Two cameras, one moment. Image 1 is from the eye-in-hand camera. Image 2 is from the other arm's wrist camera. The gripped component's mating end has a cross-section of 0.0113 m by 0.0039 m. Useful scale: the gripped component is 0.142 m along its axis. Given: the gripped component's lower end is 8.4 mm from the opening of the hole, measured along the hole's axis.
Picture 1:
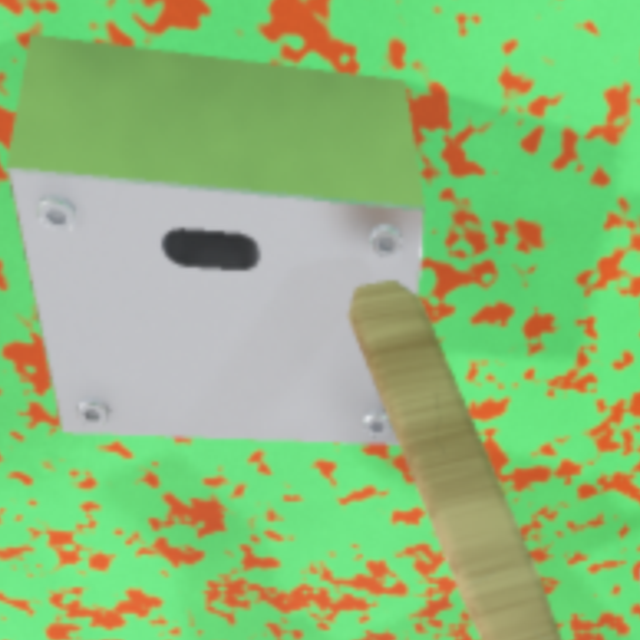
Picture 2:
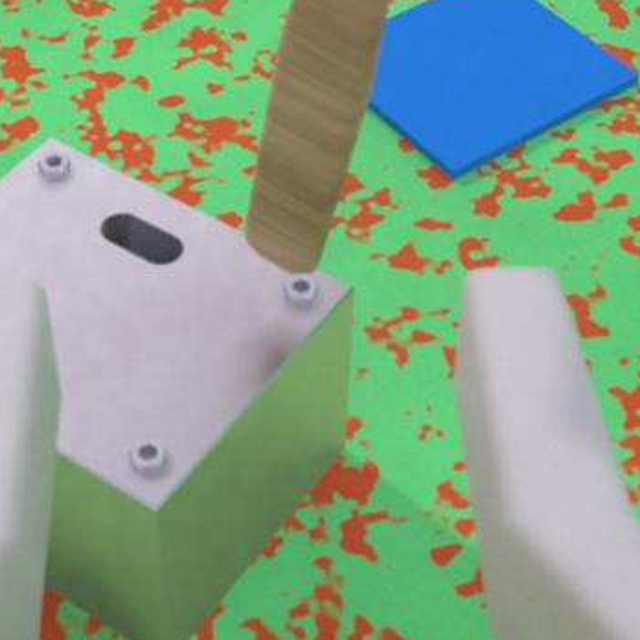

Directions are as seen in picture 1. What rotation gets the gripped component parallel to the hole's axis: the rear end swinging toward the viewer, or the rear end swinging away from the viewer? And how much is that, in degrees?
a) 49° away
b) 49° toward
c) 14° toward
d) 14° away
c
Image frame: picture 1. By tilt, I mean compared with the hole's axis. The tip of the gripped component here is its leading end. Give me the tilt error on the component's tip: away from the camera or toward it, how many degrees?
Toward the camera, 14°
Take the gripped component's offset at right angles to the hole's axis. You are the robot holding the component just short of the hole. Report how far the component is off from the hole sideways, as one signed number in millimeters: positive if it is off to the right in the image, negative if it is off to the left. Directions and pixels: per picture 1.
+23.1 mm
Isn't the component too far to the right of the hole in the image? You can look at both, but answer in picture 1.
Yes
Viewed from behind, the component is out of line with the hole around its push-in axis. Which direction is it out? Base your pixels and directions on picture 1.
Counterclockwise
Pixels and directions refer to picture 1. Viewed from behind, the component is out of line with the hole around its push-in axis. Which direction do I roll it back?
Clockwise
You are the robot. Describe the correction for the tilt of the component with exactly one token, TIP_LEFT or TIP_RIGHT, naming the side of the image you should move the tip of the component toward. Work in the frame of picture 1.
TIP_RIGHT
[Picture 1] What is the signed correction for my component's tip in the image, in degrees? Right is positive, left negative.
15°
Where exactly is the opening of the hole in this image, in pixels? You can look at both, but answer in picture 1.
[211, 250]
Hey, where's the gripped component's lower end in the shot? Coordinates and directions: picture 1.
[376, 288]
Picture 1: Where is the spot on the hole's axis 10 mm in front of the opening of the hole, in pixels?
[211, 291]
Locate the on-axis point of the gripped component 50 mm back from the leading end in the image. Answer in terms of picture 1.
[496, 575]
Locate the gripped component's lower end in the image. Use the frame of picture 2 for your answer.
[278, 258]
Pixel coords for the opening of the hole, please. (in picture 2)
[141, 238]
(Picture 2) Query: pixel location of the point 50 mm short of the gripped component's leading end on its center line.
[323, 73]
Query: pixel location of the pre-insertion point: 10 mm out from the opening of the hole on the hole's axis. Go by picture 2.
[138, 188]
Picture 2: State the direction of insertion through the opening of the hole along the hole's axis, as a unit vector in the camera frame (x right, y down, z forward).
[0.00, 0.72, 0.69]
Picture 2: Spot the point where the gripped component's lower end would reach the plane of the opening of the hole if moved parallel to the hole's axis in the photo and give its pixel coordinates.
[278, 300]
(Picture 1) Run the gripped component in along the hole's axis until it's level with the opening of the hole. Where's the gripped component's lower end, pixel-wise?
[372, 254]
